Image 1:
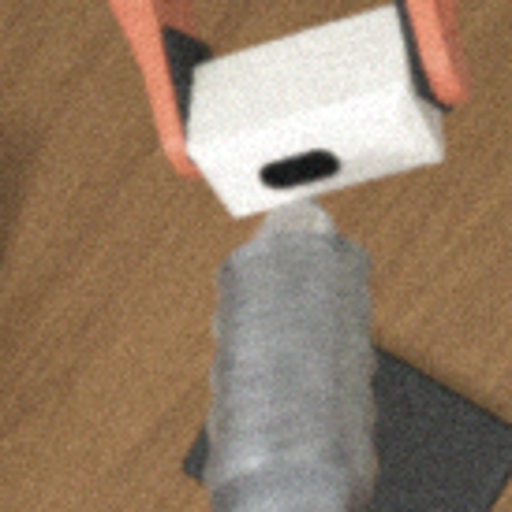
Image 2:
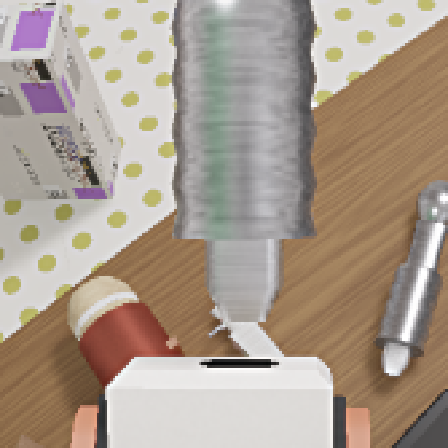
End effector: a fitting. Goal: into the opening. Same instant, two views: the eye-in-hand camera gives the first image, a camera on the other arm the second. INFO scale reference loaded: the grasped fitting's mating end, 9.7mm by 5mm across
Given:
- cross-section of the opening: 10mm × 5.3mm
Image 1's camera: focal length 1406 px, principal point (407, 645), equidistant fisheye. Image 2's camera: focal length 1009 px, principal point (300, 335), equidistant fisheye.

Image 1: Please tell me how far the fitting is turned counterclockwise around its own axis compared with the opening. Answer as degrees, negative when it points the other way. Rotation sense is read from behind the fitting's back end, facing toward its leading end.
0.0
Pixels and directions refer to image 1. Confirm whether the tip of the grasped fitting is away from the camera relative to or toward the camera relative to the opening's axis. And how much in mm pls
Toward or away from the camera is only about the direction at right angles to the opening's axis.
away, 1 mm
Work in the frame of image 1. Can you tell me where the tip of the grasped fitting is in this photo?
(295, 207)
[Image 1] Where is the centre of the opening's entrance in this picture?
(299, 170)
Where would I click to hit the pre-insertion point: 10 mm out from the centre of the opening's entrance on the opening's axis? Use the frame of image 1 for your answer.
(297, 232)
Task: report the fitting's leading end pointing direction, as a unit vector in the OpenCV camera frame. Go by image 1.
[-0.03, -0.90, 0.42]
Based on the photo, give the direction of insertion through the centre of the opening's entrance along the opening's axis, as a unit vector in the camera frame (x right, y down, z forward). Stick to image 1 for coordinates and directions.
[-0.03, -0.91, 0.42]
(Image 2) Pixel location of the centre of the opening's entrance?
(239, 363)
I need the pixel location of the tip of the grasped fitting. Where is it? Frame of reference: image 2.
(244, 320)
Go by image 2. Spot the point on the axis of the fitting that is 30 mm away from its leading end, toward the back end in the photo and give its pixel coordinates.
(243, 77)
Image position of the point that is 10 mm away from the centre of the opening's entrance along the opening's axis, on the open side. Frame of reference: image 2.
(238, 283)
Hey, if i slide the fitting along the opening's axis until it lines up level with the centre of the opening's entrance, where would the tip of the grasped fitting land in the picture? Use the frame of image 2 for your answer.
(245, 362)
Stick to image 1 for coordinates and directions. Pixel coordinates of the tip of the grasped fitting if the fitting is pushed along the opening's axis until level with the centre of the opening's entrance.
(296, 175)
